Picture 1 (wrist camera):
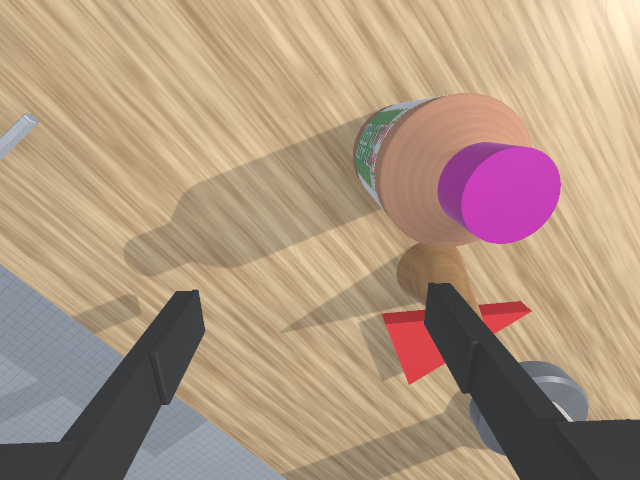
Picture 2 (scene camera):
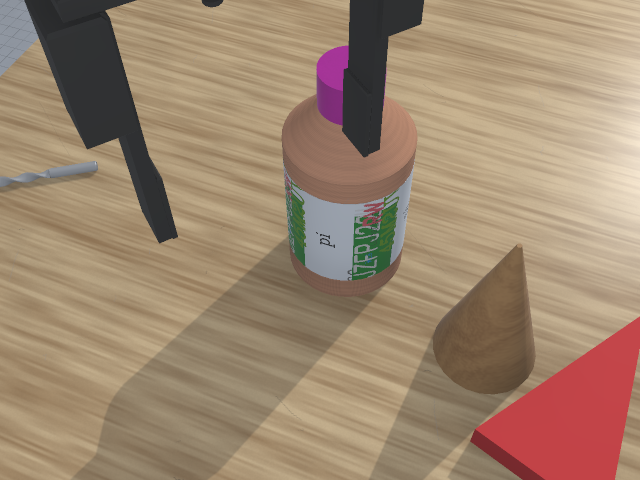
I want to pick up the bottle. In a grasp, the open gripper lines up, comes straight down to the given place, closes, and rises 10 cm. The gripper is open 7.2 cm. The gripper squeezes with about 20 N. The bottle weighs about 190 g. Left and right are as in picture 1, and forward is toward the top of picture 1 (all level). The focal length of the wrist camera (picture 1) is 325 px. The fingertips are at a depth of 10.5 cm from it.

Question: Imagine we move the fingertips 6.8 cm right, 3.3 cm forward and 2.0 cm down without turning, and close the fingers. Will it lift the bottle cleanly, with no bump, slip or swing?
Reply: Yes

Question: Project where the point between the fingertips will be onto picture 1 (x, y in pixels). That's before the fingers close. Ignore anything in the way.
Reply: [507, 192]

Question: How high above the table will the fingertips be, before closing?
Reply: 10.0 cm

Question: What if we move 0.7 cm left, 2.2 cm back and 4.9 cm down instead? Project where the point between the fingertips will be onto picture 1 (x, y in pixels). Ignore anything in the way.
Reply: [299, 292]

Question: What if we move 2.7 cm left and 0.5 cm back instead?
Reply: [230, 322]
